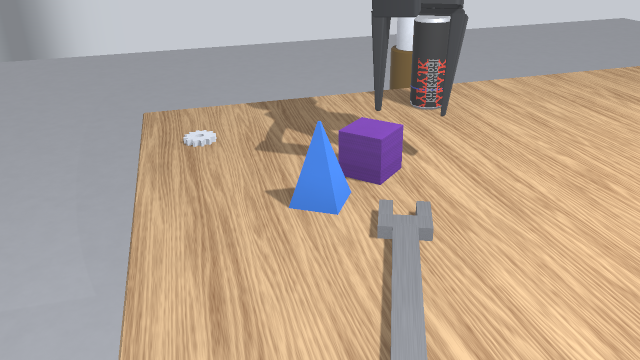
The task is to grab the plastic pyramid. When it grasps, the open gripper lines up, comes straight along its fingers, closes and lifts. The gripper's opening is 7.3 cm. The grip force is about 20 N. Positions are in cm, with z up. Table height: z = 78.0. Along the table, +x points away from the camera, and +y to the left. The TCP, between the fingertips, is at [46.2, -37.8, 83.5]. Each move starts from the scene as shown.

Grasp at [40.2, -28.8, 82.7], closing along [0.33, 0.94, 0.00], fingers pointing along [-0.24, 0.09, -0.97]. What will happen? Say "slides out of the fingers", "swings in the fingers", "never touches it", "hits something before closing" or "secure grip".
hits something before closing

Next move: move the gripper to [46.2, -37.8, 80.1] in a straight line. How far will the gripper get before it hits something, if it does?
All the way

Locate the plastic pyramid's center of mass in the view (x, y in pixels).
[320, 180]

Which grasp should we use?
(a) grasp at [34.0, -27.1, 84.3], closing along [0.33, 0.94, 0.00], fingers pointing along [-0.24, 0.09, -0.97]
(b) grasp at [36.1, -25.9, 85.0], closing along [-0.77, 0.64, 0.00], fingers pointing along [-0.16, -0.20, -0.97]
(a)

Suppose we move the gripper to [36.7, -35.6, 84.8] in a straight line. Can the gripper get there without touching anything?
Yes.

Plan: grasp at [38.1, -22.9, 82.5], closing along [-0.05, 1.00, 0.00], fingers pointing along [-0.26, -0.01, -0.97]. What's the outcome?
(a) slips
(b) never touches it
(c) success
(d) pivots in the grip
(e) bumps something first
b

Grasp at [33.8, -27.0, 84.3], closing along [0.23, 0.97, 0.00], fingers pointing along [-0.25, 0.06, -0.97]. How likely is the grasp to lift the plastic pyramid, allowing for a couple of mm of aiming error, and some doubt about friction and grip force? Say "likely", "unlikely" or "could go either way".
likely
